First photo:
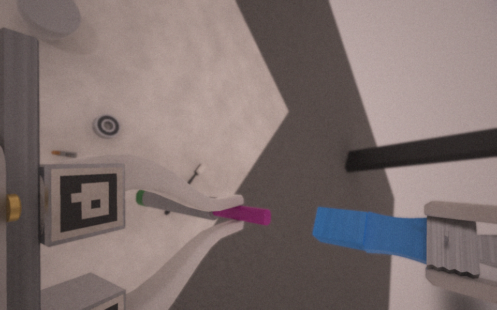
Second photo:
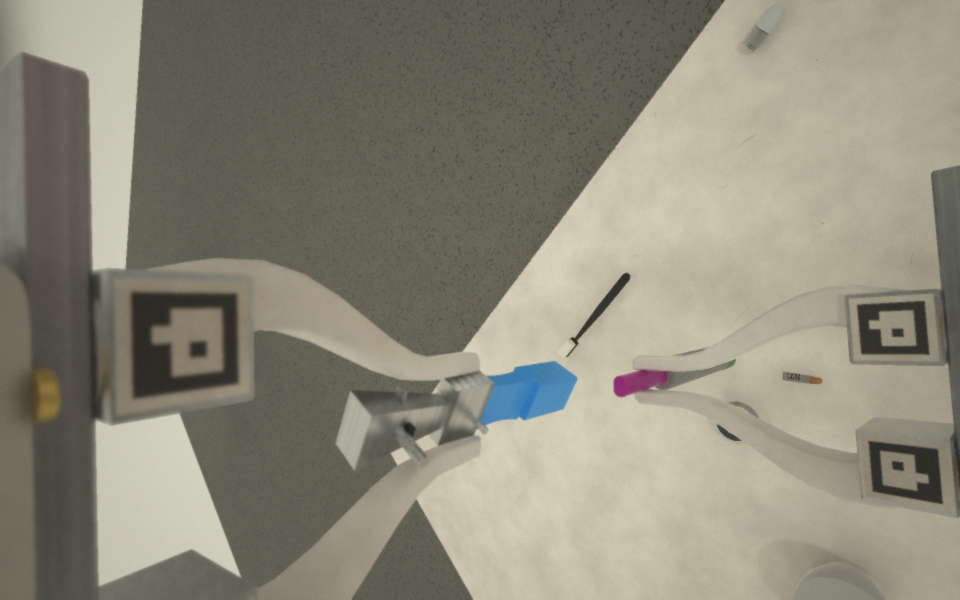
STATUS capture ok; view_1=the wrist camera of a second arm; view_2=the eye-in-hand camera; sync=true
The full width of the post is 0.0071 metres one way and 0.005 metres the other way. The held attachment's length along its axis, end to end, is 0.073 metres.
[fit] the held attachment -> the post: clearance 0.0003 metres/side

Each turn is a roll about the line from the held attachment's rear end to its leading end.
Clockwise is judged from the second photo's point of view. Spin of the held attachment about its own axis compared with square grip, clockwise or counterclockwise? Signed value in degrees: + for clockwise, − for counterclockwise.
28

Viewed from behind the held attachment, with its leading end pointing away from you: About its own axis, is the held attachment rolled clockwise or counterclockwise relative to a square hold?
Clockwise

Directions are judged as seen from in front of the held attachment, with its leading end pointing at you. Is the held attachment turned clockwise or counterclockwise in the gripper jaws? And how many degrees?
Counterclockwise, 28°

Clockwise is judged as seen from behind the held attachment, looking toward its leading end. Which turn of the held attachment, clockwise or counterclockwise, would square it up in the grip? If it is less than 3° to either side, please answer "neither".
Counterclockwise
